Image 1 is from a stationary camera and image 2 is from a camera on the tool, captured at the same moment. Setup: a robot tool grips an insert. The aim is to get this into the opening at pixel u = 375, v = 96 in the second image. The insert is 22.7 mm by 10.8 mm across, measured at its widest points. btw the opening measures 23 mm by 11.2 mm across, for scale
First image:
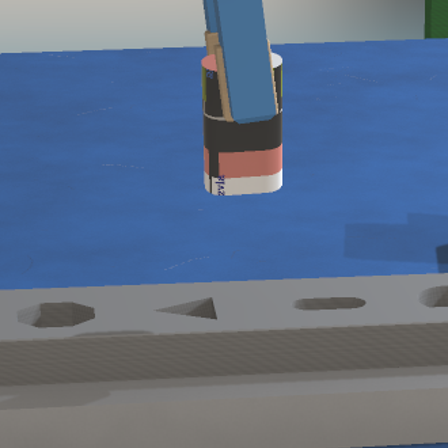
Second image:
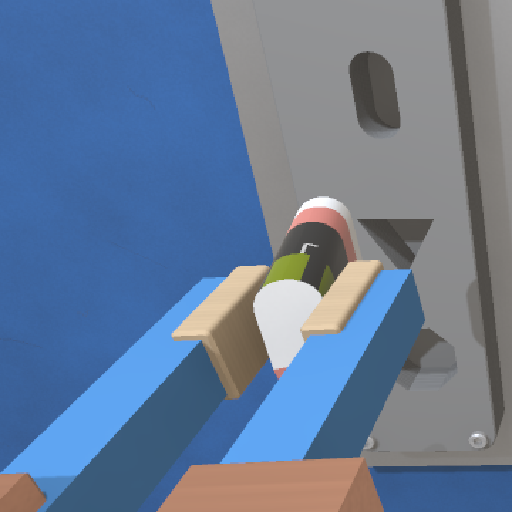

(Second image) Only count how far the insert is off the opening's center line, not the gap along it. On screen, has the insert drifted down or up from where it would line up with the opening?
Down
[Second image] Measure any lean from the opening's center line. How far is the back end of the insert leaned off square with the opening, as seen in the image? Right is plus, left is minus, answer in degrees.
16°
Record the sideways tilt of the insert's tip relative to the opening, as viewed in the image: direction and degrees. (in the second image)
Left, 16°
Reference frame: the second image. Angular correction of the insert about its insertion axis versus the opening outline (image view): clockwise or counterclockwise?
clockwise
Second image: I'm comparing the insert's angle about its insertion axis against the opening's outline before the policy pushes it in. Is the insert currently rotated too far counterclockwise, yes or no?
Yes.
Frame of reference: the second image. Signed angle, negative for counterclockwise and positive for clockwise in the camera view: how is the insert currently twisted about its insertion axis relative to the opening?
-3°
